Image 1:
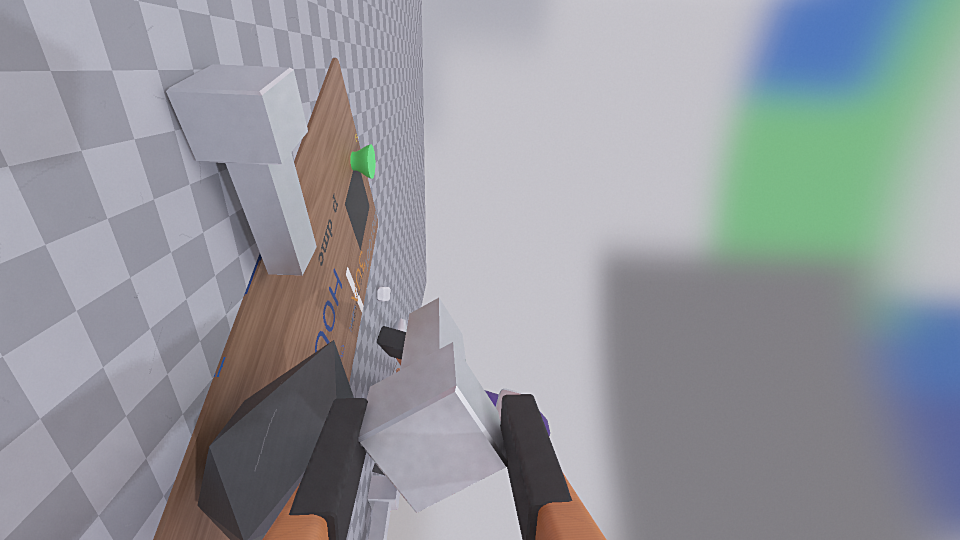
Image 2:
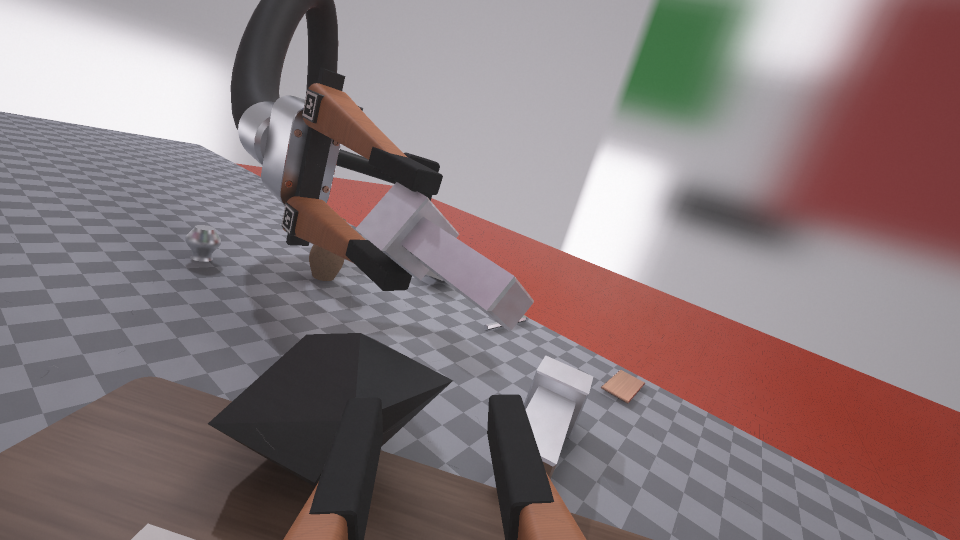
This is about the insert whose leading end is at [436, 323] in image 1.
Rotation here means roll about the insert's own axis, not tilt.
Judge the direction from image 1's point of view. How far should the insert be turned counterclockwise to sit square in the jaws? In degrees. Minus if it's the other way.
-31
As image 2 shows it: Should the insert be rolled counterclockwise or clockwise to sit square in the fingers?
counterclockwise
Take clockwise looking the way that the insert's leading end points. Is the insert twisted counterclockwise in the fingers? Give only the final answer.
yes
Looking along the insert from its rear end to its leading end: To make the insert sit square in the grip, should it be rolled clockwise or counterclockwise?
clockwise
